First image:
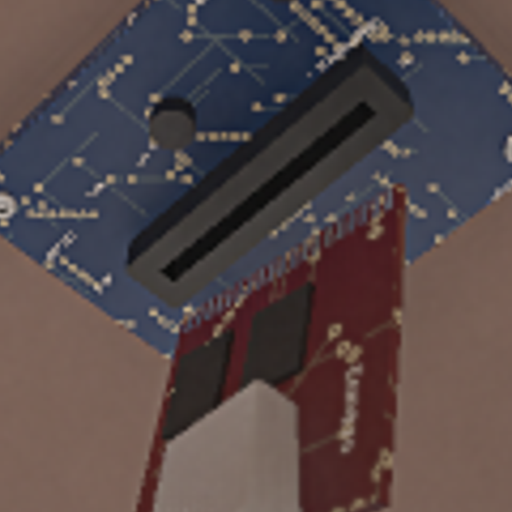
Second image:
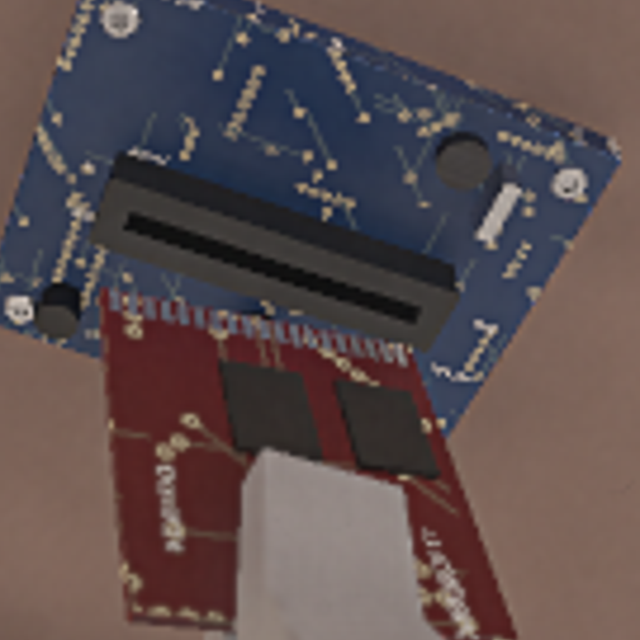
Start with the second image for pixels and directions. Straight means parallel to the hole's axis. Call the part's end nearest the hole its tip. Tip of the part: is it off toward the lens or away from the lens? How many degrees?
Toward the lens, 3°
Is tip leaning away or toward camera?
toward
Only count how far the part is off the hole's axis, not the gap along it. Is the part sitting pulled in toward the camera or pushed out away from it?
Pulled in toward the camera, 2.6 mm.
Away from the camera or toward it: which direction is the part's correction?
Away from the camera.
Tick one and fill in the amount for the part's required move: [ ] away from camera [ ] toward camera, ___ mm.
Away from camera, 2.6 mm
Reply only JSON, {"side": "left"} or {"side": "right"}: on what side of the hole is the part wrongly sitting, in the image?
{"side": "left"}
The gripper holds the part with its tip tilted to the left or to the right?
The tip is tilted to the left.
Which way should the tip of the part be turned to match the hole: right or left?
Right
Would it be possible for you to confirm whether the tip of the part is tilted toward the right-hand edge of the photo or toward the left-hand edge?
It is tilted toward the left-hand edge.
